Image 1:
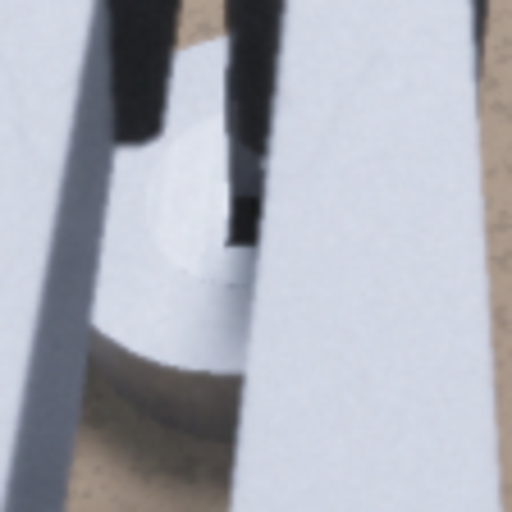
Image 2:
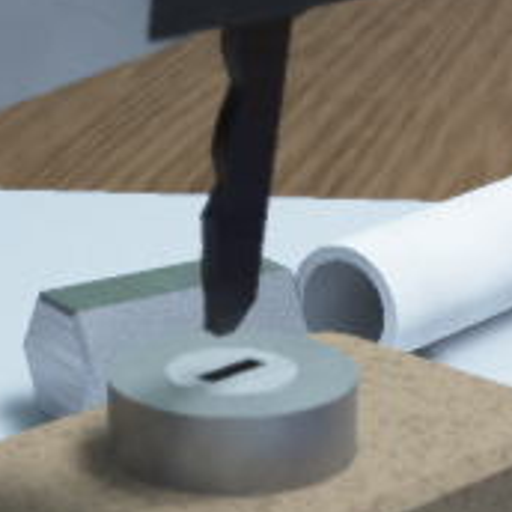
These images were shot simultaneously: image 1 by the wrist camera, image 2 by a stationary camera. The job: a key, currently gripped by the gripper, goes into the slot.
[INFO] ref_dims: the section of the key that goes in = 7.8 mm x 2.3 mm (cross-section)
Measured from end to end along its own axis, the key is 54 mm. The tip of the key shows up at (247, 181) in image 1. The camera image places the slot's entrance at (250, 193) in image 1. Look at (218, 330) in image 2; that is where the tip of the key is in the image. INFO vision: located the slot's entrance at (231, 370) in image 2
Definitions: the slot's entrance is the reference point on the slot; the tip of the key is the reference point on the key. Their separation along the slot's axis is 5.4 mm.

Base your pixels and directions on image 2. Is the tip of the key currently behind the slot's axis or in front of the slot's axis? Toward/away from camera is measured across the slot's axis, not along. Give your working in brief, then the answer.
Image 2: tip at (218, 330), slot at (231, 370)
Image 1: tip at (247, 181), slot at (250, 193)
Let g be the gap along the axis, d the offset away from image 2's camera, and s the offset to the right in image 2
s ≈ -1.3 mm
In image 2 it looks 4.1 mm out along the axis: 0.94 g + 0.35 d = 4.1
In image 1 it looks 0.8 mm out along the axis: 0.59 g + 0.72 d + 0.38 s = 0.8
Solving: g = 5.3 mm, d = -2.6 mm
So: in front
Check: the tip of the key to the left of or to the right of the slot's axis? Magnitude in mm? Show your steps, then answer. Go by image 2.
Tip at (218, 330), slot at (231, 370)
Gap along the axis ≈ 5.4 mm
Pushed straight in, it lands at (218, 379)
Its miss has a component of 12.8 px to the left
Scale that way ≈ 9.61 px/mm
Offset = 12.8 / 9.61 = 1.3 mm
So: 1.3 mm left
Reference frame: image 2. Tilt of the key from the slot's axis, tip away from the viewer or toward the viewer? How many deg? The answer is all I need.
7 degrees away
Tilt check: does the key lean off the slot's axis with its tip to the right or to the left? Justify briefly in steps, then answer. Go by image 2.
Tip at (218, 330)
30 mm back along its center line: (252, 56)
If it were straight, that would be at (218, 45)
The difference has a component of 33.7 px to the right
At about 10.25 px/mm, that's 33.7 / 10.25 = 3.3 mm
Its upper end leans asin(3.3 / 30) = 6° that way, so its tip points to the left
So: left
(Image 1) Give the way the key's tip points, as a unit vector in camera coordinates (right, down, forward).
[-0.06, 0.68, 0.73]
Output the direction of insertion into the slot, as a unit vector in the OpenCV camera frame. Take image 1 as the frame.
[0.10, 0.68, 0.72]
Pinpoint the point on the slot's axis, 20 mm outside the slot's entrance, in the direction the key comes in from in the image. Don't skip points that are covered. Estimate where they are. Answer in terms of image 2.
(231, 187)
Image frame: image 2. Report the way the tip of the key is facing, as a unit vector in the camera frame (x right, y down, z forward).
[-0.07, 0.90, 0.43]
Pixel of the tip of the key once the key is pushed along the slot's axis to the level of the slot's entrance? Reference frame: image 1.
(260, 229)
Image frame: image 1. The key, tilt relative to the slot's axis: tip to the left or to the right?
left
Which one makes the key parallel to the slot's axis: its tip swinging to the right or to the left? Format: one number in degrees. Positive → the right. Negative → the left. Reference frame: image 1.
9
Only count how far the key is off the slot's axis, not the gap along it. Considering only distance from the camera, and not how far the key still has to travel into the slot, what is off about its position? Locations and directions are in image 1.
It is too close to the camera
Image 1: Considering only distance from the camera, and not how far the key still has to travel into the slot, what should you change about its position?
Move it farther from the camera
